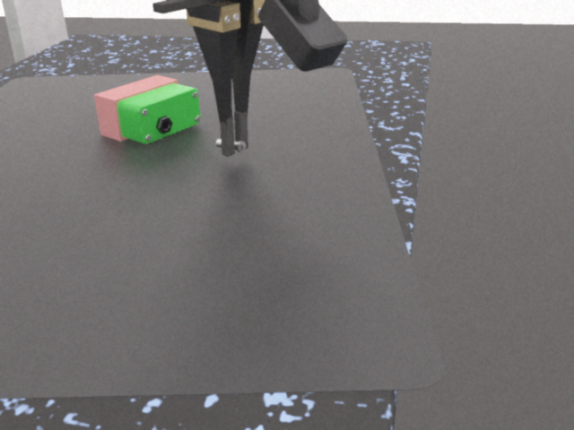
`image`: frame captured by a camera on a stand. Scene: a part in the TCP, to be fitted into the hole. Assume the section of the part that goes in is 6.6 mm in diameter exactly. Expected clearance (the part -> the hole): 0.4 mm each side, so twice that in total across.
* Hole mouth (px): (166, 125)
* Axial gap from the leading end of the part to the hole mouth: 62 mm
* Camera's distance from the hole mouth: 58.7 cm
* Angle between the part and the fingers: 84.1 degrees
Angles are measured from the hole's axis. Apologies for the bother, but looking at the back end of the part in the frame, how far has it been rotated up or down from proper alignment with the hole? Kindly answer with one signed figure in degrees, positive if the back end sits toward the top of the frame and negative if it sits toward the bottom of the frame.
+5.7°
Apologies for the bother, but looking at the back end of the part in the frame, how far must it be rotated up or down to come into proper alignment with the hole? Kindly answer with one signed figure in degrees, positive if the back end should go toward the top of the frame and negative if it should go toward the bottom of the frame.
-5.7°
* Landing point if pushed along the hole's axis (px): (166, 127)
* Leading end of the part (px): (218, 143)
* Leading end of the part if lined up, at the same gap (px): (218, 140)
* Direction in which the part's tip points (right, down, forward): [-0.82, -0.18, 0.55]
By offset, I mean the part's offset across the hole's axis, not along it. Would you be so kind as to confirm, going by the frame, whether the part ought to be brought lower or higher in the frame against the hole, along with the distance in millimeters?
Higher, 2 mm
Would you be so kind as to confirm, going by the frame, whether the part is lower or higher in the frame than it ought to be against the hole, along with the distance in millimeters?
Lower, 2 mm
